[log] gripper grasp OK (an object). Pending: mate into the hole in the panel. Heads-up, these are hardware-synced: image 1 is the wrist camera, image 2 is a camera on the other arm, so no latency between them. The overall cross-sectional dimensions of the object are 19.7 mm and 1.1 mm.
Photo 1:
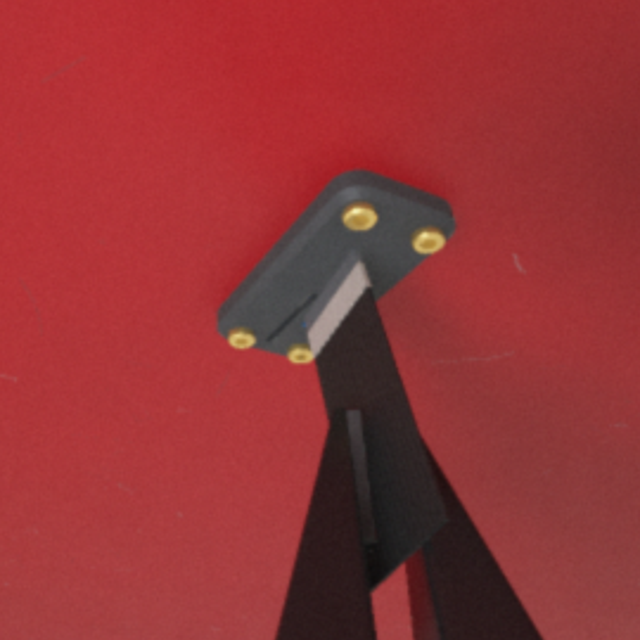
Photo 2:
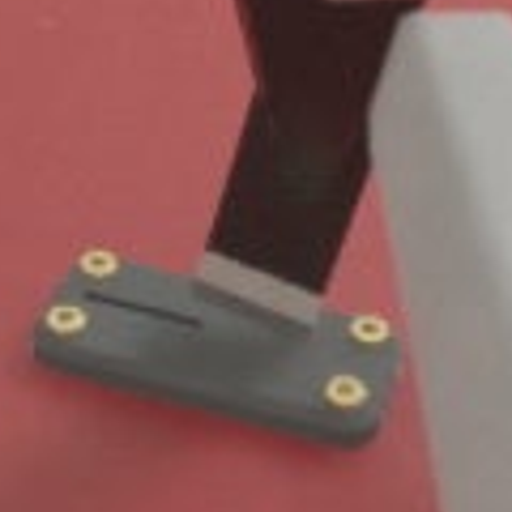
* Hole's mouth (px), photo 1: (291, 319)
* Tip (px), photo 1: (330, 284)
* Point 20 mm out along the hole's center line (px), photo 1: (296, 411)
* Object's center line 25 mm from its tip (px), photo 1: (360, 392)
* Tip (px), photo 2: (248, 317)
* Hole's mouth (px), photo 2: (142, 308)
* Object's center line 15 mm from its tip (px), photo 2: (271, 249)
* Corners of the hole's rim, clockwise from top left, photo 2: (86, 291), (203, 320), (200, 326), (83, 296)
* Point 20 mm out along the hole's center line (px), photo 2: (142, 210)
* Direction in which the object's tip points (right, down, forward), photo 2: [-0.16, 0.81, 0.57]
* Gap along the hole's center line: 0.002 m
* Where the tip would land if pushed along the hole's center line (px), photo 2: (248, 328)
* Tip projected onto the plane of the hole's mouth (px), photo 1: (329, 274)

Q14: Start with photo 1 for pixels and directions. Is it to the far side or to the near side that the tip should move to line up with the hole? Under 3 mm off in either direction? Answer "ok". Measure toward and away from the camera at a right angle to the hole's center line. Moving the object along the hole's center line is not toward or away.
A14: Far side

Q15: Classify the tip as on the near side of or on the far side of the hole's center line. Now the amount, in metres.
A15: 0.015 m to the near side

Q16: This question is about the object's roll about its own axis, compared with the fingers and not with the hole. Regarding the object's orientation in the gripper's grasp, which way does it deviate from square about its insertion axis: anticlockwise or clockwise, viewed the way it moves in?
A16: Clockwise

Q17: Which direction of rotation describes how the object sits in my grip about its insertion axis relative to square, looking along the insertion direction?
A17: Clockwise

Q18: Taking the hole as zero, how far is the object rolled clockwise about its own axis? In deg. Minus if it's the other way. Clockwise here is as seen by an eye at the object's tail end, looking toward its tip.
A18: -1

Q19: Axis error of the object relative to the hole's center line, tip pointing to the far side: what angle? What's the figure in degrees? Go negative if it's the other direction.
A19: 11

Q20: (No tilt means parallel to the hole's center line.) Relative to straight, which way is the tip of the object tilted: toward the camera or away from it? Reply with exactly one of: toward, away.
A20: away

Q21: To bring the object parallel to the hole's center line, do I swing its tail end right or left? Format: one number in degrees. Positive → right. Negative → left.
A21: -6

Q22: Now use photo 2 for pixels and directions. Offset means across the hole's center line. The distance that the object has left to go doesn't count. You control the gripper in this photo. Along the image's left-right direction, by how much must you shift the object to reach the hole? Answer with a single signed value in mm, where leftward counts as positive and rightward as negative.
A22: +17 mm

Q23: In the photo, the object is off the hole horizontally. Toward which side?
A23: The right side
